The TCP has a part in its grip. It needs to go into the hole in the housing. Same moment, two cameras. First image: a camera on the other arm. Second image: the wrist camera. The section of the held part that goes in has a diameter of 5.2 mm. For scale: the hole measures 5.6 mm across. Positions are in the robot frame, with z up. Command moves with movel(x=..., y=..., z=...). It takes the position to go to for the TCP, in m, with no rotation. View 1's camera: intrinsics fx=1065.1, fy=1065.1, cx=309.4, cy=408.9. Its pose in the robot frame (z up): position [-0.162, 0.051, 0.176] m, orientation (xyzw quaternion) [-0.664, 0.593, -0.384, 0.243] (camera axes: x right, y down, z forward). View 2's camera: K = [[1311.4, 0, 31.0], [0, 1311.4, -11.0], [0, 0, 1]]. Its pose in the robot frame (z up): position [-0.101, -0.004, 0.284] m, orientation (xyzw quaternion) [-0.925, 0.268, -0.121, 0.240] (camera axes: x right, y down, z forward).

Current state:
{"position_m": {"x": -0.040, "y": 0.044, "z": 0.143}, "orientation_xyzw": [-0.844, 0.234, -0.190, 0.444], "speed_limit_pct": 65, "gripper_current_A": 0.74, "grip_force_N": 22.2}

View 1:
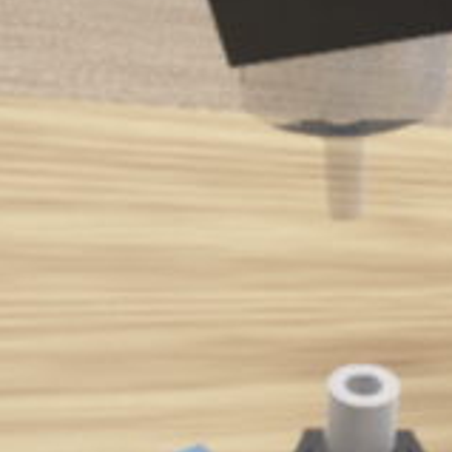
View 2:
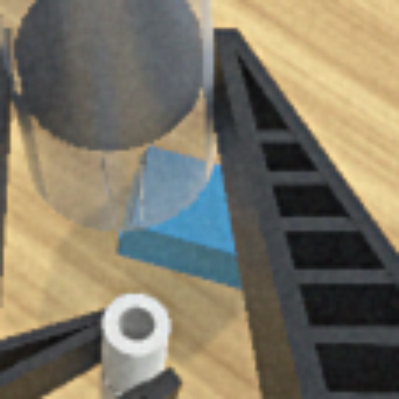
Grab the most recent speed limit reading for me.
65%
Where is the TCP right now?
{"x": -0.040, "y": 0.044, "z": 0.143}
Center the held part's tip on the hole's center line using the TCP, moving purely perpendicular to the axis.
movel(x=-0.040, y=0.040, z=0.144)
